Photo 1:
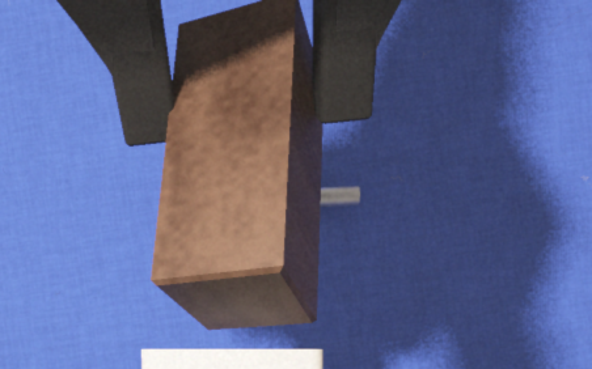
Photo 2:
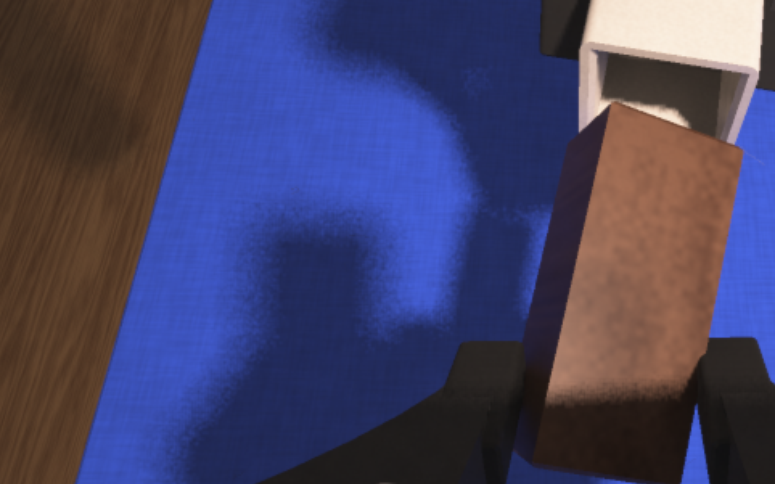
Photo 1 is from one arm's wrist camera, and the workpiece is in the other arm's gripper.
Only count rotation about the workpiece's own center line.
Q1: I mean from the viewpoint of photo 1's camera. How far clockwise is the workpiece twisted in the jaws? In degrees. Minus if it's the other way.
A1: -22
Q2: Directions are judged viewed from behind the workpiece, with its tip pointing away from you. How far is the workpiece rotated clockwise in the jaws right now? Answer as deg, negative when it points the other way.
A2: 22
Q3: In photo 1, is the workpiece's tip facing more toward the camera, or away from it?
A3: toward
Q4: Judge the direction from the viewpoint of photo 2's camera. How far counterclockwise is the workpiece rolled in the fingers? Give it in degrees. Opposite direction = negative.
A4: -22
